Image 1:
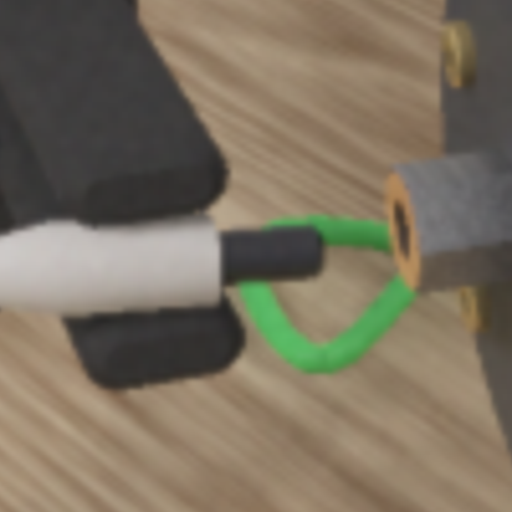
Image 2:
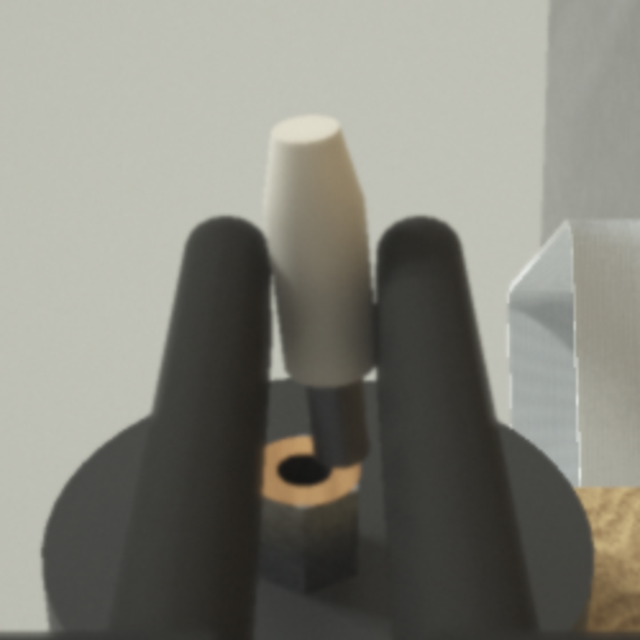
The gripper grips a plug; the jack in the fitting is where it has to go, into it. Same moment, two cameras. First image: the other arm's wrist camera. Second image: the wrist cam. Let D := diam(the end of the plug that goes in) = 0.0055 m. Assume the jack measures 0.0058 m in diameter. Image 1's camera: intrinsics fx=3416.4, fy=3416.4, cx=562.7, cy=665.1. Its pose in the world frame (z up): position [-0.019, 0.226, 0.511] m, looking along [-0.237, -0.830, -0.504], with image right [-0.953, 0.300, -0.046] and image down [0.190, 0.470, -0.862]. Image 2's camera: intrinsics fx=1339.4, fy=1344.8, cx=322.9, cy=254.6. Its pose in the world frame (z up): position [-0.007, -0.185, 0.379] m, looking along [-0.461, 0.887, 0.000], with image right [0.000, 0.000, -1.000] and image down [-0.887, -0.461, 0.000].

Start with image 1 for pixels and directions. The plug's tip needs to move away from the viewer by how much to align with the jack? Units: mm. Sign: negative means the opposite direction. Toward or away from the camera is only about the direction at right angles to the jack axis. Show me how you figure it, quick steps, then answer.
Image 1: tip at (321, 251), jack at (403, 230)
Image 2: tip at (342, 457), jack at (304, 470)
Let g be the gap along the axis, d the offset away from image 1's camera, and s the offset downward in image 1
s ≈ 0.7 mm
In image 1 it looks 8.3 mm out along the axis: 0.98 g + 0.21 d = 8.3
In image 2 it looks 1.2 mm out along the axis: 0.8 g - 0.55 d + 0.23 s = 1.2
Solving: g = 6.8 mm, d = 8.0 mm
Answer: -8.0

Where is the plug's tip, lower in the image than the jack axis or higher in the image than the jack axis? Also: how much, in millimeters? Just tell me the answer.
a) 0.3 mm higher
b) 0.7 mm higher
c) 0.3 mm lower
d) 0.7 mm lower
d

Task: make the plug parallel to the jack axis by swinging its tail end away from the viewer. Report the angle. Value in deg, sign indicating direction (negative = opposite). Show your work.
If it were straight, the plug would be seen about 79° from end-on
It's seen about 77° from end-on
Its tail end leans 79 - 77 = 2° toward the viewer, so its tip points away from the viewer
Answer: 2

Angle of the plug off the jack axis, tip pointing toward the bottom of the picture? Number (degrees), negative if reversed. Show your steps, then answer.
Tip at (321, 251)
30 mm back along its center line: (17, 272)
If it were straight, that would be at (19, 301)
The difference has a component of 28.8 px toward the top of the picture
At about 10.49 px/mm, that's 28.8 / 10.49 = 2.7 mm
Its tail end leans asin(2.7 / 30) = 5° that way, so its tip points toward the bottom of the picture
Answer: 5
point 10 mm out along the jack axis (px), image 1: (302, 247)
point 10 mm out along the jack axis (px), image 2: (303, 388)
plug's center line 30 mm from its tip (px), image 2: (310, 172)
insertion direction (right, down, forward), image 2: [0.00, 0.89, 0.46]
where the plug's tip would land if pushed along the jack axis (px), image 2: (341, 513)
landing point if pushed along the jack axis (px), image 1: (387, 240)

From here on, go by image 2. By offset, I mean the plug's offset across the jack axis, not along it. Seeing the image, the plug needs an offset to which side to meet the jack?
The left

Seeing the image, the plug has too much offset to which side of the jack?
The right

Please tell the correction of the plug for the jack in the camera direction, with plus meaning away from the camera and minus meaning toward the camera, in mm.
+7.0 mm

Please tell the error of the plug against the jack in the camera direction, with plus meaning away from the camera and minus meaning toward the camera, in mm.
-7.0 mm
